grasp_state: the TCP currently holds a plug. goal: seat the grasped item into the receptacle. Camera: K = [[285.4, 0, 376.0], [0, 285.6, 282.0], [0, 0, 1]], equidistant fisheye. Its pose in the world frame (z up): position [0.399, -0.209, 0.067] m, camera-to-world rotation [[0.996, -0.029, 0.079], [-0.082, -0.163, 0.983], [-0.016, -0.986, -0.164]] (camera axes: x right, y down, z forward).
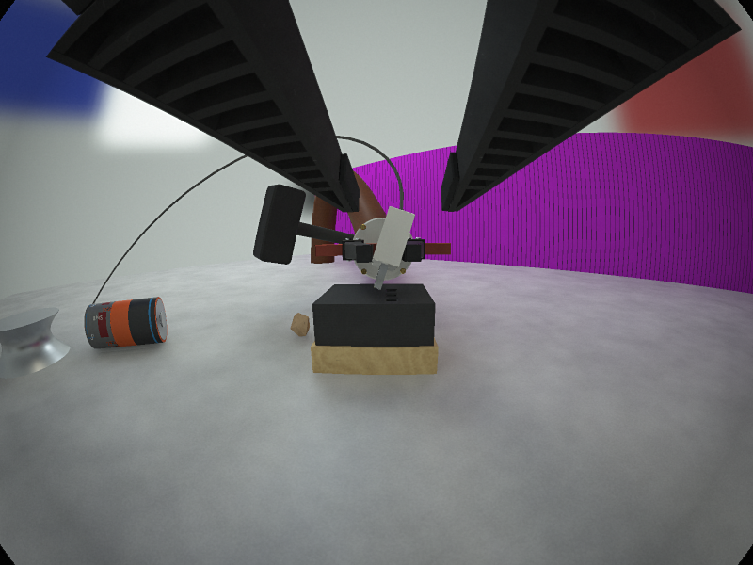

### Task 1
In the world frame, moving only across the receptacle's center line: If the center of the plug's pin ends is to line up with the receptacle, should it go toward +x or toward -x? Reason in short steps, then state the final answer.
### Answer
Move to the right ≈ 7.8 mm, along [0.99, -0.11, 0.00]
Move further from the camera ≈ 0.5 mm, along [0.11, 0.99, 0.00]
x: 7.8 × 0.99 + 0.5 × 0.11 = 7.8 mm
Answer: +x
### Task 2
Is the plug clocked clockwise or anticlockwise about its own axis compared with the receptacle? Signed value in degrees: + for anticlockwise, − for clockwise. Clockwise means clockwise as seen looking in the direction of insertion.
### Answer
+3
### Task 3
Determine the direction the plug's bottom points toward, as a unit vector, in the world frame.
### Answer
[-0.33, -0.16, -0.93]
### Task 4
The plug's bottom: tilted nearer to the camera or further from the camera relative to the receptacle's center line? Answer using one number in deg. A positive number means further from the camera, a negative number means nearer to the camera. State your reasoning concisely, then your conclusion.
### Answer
If it were straight, the plug would be seen about 79° from end-on
It's seen about 90° from end-on
Its upper end leans 90 - 79 = 11° further from the camera, so its bottom points nearer to the camera
Answer: -11
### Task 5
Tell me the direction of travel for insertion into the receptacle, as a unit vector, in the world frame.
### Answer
[0.00, 0.00, -1.00]
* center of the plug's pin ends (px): (376, 288)
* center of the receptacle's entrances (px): (391, 294)
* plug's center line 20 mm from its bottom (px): (388, 252)
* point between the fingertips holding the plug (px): (388, 253)
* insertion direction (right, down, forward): [0.02, 0.99, 0.16]
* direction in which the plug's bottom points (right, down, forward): [-0.30, 0.95, -0.03]
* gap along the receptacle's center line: 3.5 mm
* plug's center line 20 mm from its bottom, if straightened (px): (376, 250)
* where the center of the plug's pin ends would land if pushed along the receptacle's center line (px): (376, 295)
